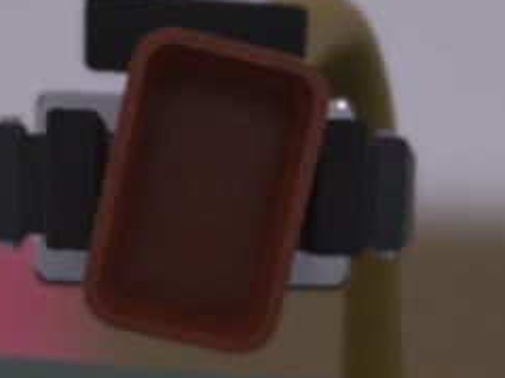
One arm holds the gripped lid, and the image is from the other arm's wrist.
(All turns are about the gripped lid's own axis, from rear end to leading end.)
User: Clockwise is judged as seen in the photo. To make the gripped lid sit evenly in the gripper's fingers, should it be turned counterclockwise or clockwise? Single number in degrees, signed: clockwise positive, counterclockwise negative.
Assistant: -12
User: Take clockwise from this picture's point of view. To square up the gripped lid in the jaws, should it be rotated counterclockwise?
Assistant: yes
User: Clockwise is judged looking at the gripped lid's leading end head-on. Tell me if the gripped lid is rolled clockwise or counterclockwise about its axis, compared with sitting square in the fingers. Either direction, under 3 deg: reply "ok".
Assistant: clockwise
